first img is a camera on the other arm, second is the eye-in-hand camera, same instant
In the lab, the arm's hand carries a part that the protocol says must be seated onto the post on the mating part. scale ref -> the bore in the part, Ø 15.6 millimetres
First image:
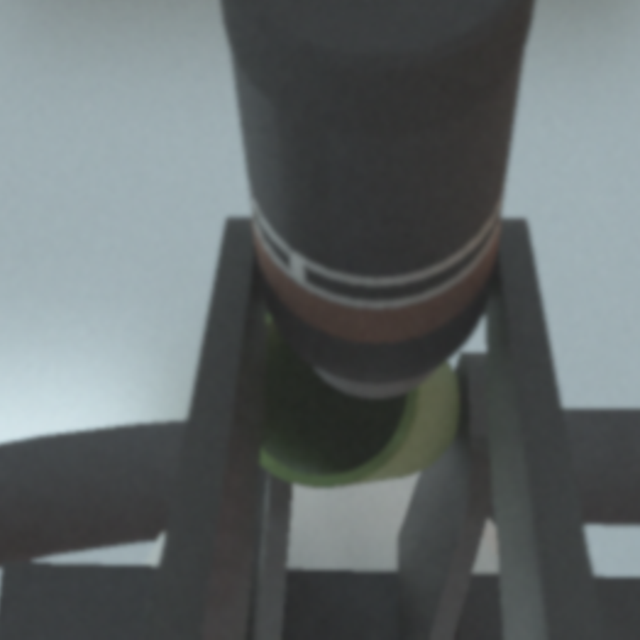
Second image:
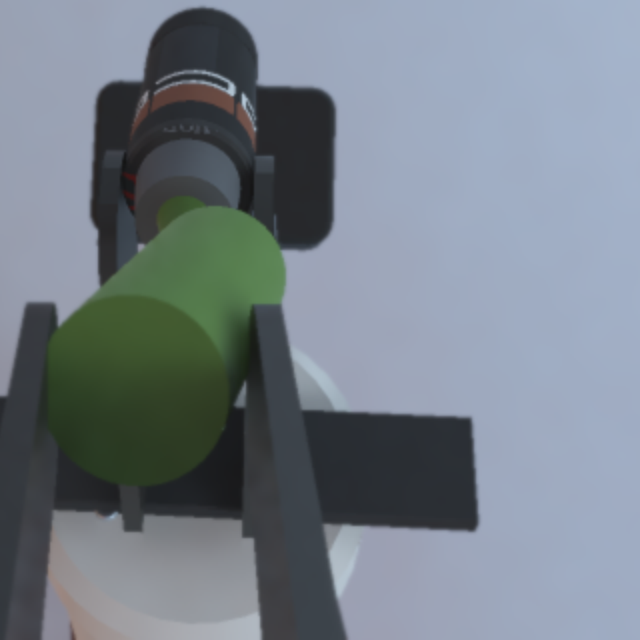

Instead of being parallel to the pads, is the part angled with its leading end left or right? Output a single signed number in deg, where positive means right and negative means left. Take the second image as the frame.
10
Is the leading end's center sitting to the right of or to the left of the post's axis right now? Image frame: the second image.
Right
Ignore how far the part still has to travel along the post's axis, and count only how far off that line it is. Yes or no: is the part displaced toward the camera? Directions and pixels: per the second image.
No
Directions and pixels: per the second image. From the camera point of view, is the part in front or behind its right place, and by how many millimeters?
Behind, 2 mm
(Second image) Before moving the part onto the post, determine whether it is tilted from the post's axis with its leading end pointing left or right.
Right
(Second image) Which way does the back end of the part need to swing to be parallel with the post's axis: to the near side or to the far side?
Far side
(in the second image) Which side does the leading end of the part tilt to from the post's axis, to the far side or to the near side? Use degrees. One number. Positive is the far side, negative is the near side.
17
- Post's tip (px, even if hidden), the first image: (375, 351)
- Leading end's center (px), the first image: (323, 387)
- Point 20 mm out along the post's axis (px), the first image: (375, 424)
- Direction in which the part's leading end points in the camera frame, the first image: [-0.13, -0.25, -0.96]
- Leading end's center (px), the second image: (217, 274)
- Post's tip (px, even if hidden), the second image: (181, 244)
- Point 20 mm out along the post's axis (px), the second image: (172, 324)
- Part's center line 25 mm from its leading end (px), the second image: (185, 317)
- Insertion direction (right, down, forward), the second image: [0.08, -0.38, 0.92]
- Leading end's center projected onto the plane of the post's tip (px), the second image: (218, 258)
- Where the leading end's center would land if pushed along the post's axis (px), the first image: (321, 370)
